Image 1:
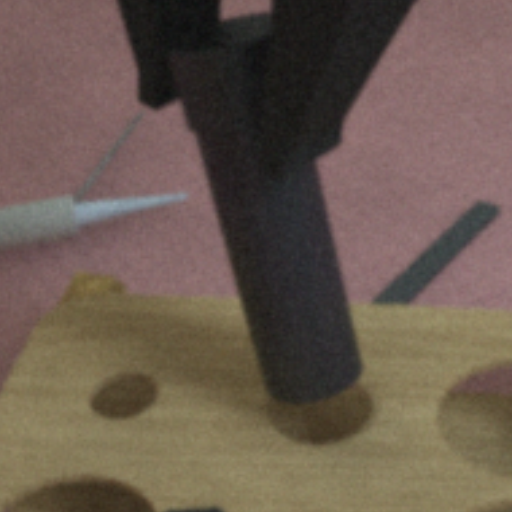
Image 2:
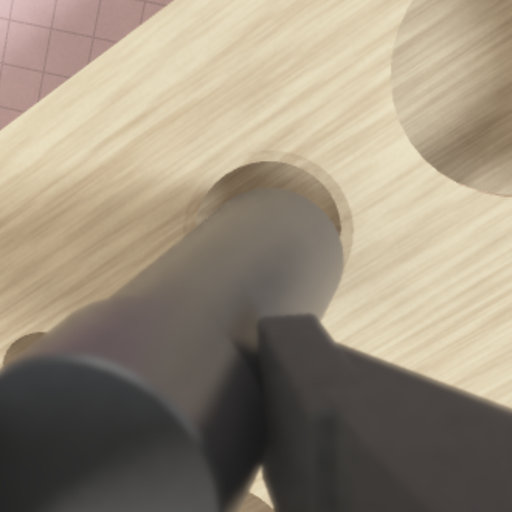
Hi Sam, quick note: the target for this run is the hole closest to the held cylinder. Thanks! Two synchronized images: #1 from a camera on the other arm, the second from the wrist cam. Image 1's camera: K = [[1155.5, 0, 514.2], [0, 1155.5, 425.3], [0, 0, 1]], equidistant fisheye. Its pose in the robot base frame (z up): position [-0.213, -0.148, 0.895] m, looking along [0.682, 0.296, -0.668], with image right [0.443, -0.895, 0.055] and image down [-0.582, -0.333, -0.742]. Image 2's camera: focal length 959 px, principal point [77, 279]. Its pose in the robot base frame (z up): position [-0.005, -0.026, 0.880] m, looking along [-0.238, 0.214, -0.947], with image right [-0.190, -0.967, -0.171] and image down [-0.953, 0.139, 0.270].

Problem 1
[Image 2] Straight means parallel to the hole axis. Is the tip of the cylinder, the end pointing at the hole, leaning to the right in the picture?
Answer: Yes
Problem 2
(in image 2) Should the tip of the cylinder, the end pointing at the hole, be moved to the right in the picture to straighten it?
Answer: No
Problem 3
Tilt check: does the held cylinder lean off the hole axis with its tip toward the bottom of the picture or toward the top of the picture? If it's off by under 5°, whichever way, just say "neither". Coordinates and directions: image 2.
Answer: neither
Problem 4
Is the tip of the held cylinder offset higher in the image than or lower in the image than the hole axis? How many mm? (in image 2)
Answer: 2 mm lower
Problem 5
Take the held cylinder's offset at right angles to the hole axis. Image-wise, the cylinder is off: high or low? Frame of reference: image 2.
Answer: Low
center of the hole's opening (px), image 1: [320, 405]
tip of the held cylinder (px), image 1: [313, 375]
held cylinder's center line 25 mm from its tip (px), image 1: [289, 281]
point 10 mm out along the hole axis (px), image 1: [317, 373]
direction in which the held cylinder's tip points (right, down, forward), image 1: [0.13, 0.81, 0.57]
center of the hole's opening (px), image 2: [266, 233]
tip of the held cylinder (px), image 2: [270, 258]
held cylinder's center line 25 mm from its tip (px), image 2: [234, 302]
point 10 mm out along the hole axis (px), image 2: [267, 247]
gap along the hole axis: 11 mm
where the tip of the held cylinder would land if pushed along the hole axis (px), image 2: [269, 243]
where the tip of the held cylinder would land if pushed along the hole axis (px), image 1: [316, 409]
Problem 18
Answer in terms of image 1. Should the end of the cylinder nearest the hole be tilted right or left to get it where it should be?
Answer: left
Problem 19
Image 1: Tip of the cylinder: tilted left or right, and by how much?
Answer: Right by 9°
